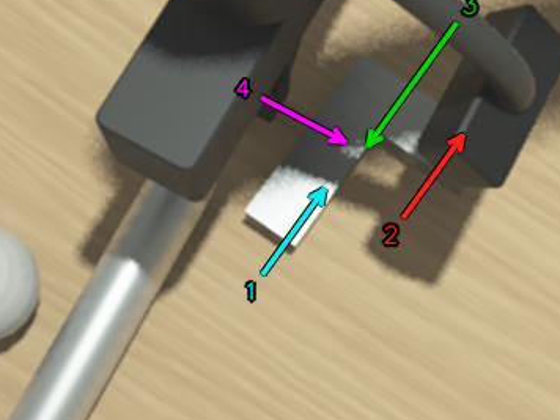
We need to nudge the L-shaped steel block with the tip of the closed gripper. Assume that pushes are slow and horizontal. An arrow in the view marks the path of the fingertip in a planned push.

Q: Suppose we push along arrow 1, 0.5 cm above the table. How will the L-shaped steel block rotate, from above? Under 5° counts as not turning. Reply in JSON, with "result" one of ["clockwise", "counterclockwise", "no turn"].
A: {"result": "no turn"}
